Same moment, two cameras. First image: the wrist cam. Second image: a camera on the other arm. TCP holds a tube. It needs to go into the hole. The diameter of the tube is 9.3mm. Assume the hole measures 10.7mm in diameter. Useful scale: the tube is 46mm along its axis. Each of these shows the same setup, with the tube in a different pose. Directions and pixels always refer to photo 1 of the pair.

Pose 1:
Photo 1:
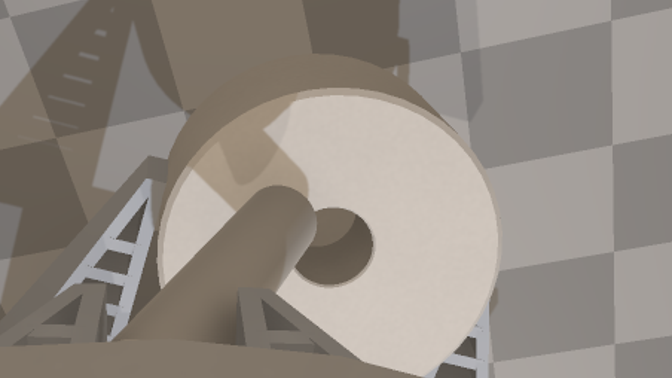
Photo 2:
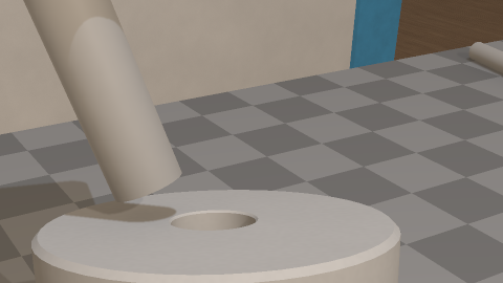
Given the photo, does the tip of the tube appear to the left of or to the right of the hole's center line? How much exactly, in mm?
left, 5.1 mm
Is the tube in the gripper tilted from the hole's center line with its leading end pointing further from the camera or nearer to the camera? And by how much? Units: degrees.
further, 7°
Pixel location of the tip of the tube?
(280, 221)
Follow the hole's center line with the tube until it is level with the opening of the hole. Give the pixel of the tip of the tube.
(277, 210)
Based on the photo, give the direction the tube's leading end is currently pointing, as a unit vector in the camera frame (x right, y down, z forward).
[0.35, -0.34, 0.87]
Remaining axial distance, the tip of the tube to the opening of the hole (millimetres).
3.9 mm

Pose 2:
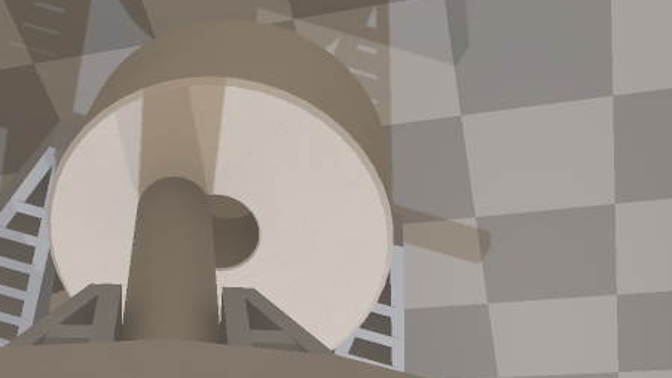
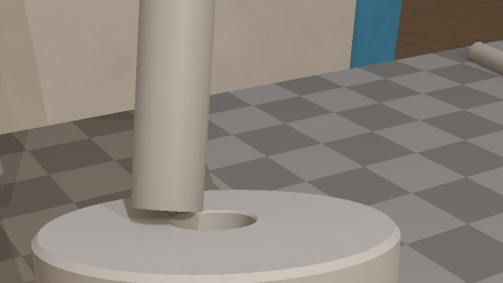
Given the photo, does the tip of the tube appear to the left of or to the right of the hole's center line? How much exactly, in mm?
left, 5.9 mm
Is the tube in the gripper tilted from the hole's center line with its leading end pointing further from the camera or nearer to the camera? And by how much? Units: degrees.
further, 10°
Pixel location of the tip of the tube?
(173, 212)
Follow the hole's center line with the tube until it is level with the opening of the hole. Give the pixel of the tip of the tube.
(175, 207)
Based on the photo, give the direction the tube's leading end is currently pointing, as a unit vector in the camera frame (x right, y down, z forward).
[0.01, -0.37, 0.93]
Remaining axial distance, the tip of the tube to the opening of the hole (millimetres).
1.1 mm
